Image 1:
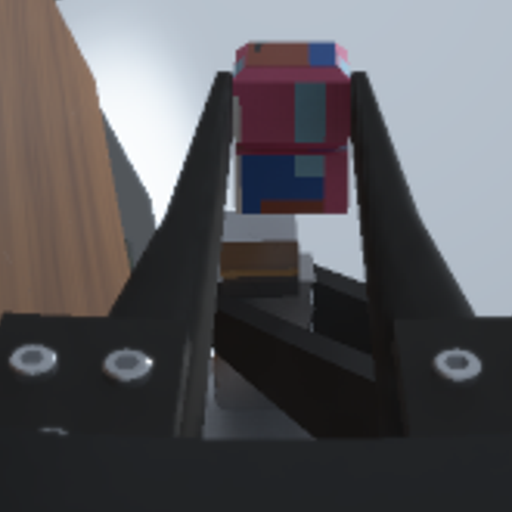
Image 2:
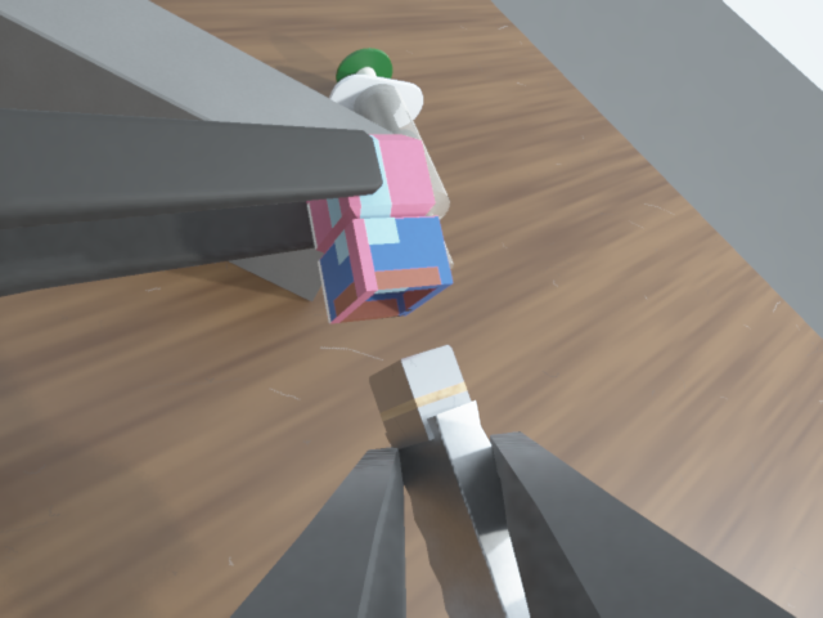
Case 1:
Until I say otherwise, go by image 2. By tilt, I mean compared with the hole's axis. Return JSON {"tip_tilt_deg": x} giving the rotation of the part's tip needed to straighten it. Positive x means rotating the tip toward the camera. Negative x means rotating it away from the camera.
{"tip_tilt_deg": -3}
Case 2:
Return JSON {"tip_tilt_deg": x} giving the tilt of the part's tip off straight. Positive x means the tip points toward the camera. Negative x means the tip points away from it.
{"tip_tilt_deg": 3}
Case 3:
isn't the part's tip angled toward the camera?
yes
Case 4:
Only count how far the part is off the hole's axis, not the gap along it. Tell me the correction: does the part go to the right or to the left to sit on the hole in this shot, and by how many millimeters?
To the left, 1.1 millimeters
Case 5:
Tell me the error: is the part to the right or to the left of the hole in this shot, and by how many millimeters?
To the right, 1.1 millimeters
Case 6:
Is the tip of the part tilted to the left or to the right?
The tip is tilted to the left.
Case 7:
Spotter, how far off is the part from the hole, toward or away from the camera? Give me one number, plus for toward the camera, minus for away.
-6.5 mm
